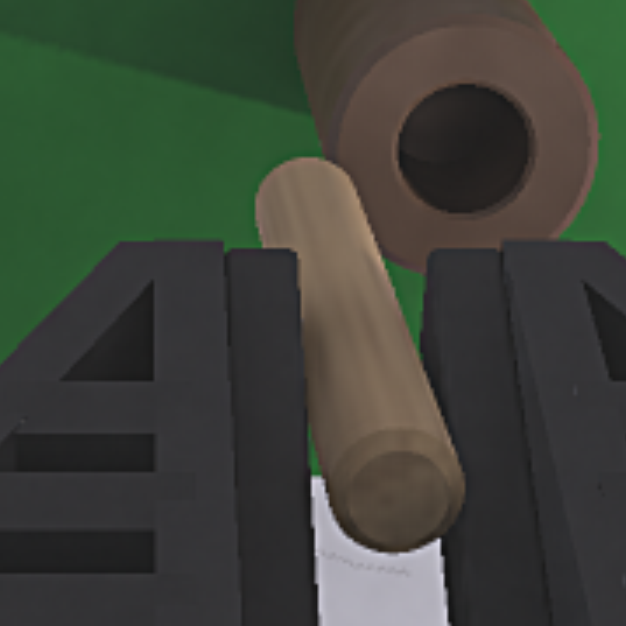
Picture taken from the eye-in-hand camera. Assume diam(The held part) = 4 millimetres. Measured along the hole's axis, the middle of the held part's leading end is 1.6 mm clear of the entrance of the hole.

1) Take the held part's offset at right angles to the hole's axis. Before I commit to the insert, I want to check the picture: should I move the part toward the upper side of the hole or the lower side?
Move it toward the upper side in the picture.
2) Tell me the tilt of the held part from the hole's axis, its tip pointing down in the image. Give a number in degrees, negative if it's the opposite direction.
-2
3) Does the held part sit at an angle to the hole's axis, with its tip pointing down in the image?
No
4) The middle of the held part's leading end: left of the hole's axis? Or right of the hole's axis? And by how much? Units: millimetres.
Left, 6.3 mm
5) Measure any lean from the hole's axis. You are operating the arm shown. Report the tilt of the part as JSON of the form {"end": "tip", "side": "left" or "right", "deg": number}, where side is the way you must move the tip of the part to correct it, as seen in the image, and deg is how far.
{"end": "tip", "side": "right", "deg": 2}
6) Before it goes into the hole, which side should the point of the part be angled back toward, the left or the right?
It should be angled back toward the right.
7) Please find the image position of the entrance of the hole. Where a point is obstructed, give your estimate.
(464, 150)
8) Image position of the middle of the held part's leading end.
(305, 203)
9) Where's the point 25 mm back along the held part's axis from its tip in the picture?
(380, 439)
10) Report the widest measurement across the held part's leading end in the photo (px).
77 px
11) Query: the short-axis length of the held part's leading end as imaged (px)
73 px
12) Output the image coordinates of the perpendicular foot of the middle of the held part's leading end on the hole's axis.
(468, 160)
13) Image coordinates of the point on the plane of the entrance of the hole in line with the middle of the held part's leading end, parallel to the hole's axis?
(302, 193)
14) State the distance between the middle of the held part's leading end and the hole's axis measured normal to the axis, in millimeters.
6.5 mm
